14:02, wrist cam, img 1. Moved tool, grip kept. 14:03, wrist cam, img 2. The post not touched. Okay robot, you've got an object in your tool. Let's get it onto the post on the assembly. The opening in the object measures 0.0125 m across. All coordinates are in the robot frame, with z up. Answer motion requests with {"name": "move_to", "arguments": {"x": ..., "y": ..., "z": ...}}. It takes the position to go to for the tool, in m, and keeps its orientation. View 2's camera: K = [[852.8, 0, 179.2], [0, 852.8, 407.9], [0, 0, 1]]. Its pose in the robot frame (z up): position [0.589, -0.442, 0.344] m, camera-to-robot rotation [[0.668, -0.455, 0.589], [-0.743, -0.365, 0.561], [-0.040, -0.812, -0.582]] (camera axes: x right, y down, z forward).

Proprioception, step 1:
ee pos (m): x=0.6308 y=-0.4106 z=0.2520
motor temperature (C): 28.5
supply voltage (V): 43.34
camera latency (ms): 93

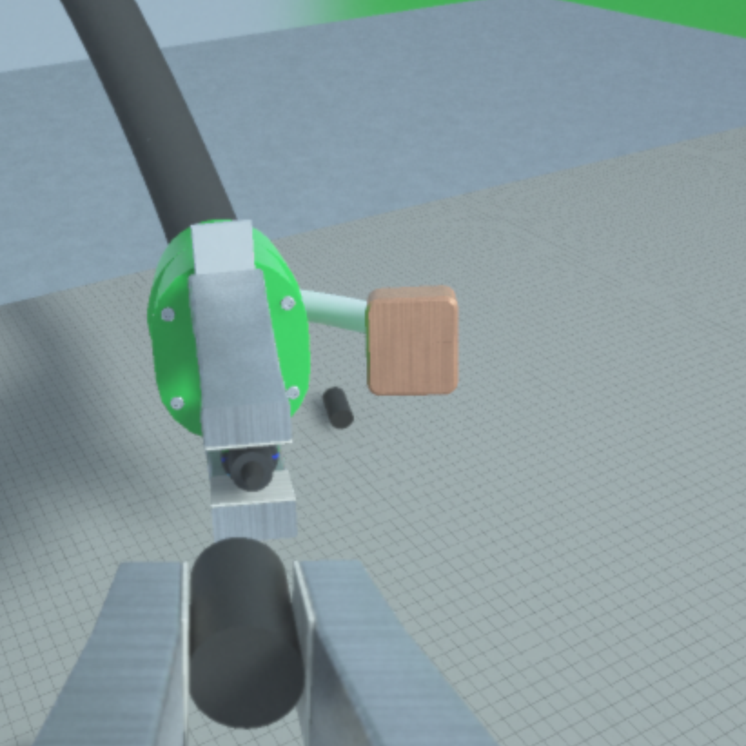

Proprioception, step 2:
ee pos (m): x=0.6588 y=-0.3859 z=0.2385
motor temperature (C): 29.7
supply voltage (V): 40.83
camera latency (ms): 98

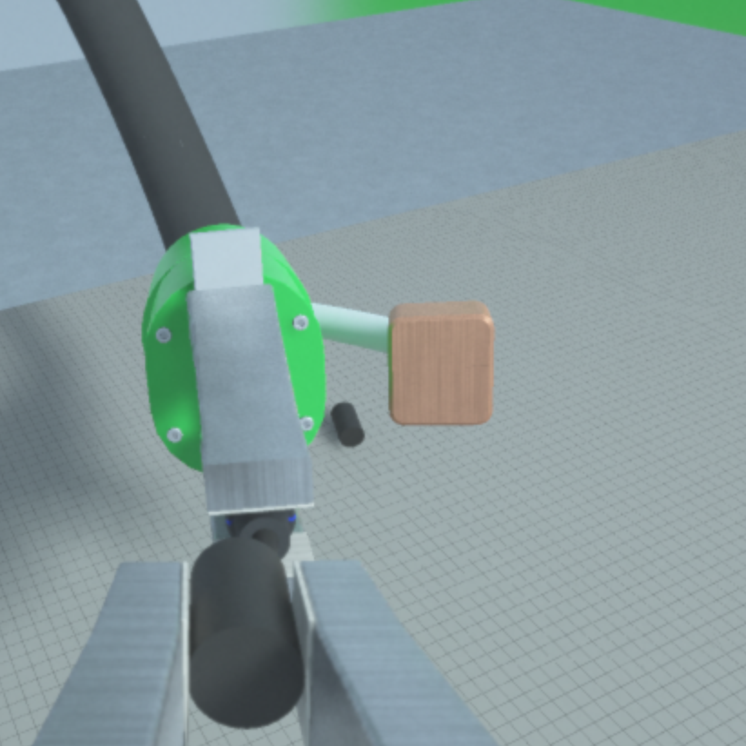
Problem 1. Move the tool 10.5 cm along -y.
{"name": "move_to", "arguments": {"x": 0.6588, "y": -0.4909, "z": 0.2385}}
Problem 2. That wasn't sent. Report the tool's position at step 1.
x=0.6308 y=-0.4106 z=0.2520
